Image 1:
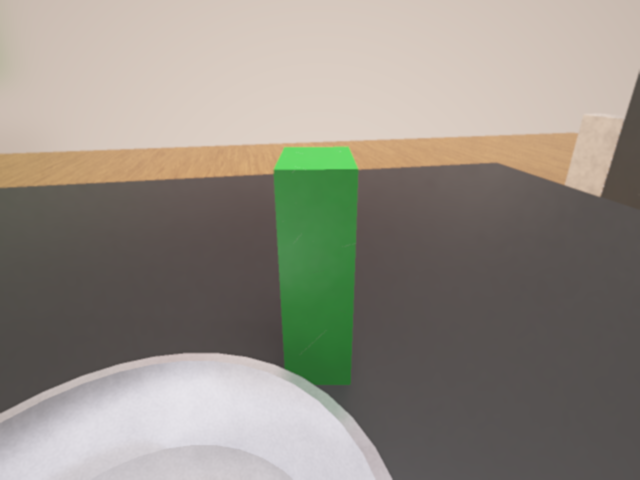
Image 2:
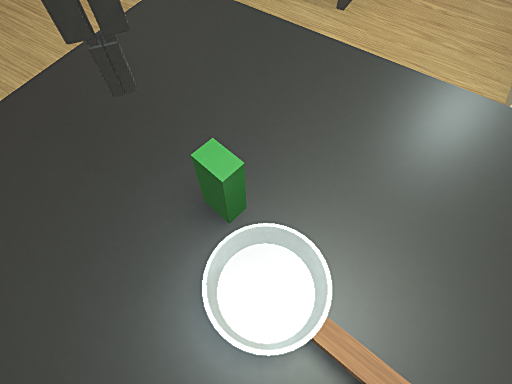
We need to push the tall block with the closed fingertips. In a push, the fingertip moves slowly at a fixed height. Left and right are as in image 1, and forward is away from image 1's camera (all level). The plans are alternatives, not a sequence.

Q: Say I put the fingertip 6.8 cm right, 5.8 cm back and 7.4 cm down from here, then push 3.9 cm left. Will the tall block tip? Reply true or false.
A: true

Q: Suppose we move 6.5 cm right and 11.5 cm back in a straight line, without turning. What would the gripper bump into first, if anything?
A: Nothing

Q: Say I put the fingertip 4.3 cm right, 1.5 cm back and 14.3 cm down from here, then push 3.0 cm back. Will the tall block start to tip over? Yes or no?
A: No

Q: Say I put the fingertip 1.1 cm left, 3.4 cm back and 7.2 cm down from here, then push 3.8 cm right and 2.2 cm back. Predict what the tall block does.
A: It starts to tip over.

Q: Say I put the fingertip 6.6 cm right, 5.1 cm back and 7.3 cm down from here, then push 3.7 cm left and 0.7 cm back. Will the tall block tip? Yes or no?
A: Yes
